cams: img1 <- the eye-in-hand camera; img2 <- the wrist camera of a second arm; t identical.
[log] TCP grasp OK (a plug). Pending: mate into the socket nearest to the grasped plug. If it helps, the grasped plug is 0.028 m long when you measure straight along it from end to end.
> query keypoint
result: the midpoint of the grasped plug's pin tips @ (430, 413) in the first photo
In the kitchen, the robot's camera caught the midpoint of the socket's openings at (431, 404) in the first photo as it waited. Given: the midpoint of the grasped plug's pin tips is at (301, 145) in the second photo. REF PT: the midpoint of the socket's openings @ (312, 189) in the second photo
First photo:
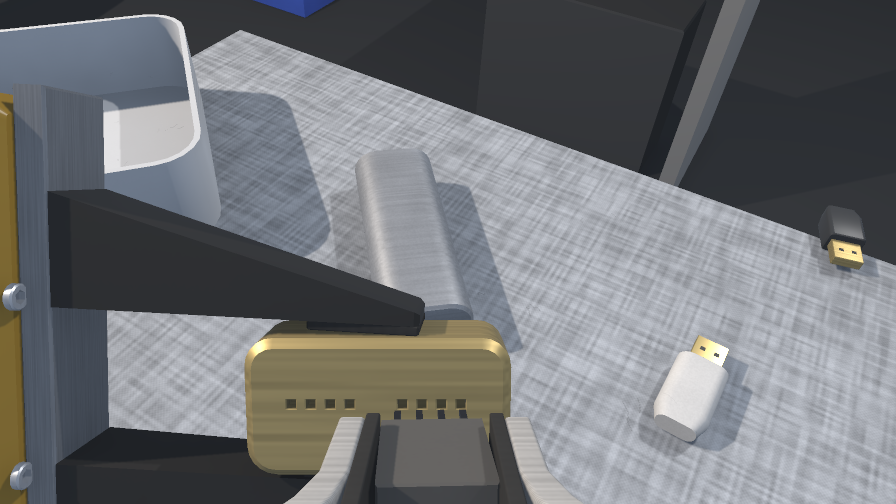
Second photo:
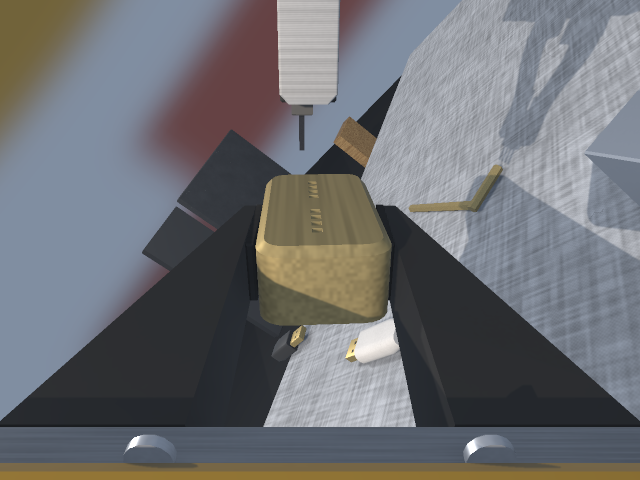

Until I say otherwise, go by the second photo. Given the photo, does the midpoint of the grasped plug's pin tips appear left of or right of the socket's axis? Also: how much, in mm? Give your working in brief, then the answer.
Tip at (301, 145), socket at (312, 189)
Gap along the axis ≈ 10.8 mm
Pushed straight in, it lands at (302, 189)
Its miss has a component of 10.4 px left
Scale that way ≈ 4.14 px/mm
Offset = 10.4 / 4.14 = 2.5 mm
Answer: left, 2.5 mm

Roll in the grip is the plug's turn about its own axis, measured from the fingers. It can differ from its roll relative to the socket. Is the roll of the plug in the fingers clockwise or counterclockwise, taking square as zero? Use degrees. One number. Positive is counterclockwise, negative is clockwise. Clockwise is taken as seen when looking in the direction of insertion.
0

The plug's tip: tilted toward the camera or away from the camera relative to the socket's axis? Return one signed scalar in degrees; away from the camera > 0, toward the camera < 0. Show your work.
Tip at (301, 145)
10 mm back along its center line: (301, 100)
If it were straight, that would be at (300, 101)
The difference has a component of 0.3 px away from the camera
At about 0.65 px/mm, that's 0.3 / 0.65 = 0.5 mm
Its tail end leans asin(0.5 / 10) = 3° that way, so its tip points toward the camera
Answer: -3

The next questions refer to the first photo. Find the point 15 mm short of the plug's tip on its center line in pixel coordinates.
(433, 454)

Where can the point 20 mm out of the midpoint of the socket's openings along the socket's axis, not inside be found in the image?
(430, 451)

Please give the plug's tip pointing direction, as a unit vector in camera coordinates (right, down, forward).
[-0.04, -0.15, 0.99]

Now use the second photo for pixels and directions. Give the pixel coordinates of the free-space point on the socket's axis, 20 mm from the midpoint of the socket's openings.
(312, 104)

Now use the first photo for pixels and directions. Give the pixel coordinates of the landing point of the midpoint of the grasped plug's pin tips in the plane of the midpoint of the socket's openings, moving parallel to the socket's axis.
(430, 390)
